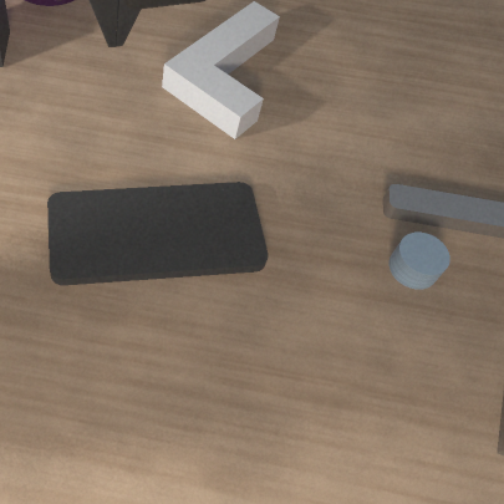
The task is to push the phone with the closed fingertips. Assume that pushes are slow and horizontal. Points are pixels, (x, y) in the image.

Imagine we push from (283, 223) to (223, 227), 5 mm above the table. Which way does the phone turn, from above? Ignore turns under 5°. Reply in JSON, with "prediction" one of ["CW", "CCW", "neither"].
{"prediction": "neither"}
